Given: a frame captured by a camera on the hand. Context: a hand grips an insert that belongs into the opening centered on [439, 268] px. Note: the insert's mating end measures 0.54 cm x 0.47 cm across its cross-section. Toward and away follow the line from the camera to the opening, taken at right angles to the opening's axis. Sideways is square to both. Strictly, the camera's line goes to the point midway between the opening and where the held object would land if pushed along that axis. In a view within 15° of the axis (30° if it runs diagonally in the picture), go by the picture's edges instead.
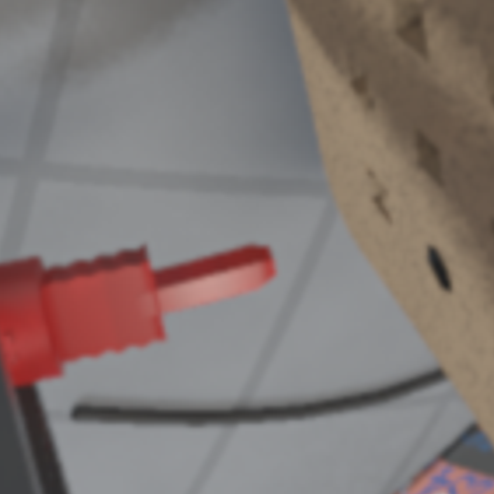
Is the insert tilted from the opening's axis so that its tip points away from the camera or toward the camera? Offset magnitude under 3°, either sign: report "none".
none

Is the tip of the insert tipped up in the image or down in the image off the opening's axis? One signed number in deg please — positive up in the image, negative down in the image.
-8

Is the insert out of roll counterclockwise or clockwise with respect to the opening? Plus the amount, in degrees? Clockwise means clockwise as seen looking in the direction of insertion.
Hard to tell from this view: probably between 2° clockwise and 31° counterclockwise. I'd look again from closer, or from another side.

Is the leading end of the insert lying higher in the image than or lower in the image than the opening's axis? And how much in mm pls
Higher, 8.7 mm

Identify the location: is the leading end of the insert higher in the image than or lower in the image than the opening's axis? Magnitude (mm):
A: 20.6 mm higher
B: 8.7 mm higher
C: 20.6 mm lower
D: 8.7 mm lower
B
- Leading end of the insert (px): [272, 261]
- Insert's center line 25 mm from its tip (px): [37, 319]
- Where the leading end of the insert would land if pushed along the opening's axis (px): [414, 192]
